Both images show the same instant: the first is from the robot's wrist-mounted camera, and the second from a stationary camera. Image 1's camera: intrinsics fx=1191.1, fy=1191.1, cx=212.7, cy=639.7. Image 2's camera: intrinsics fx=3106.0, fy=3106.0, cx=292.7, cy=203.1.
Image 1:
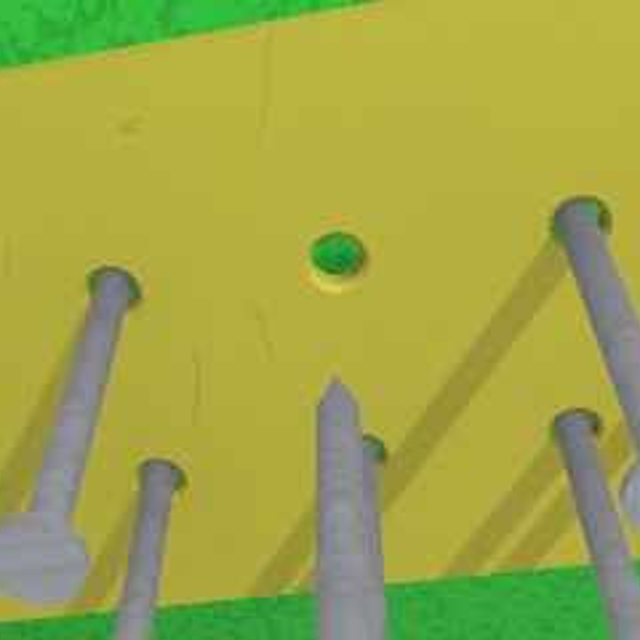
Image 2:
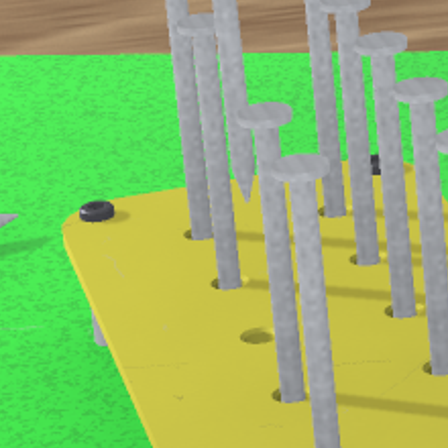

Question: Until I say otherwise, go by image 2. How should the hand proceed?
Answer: It's lined up and straight, so guide it straight in.
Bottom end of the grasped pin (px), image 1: [336, 379]
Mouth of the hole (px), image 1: [337, 263]
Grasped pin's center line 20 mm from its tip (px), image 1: [341, 556]
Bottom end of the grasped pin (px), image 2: [247, 201]
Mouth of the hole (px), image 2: [260, 335]
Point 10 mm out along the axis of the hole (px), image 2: [252, 261]
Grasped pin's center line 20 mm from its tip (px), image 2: [229, 46]
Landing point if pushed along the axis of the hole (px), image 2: [261, 335]
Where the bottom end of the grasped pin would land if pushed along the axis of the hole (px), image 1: [334, 265]
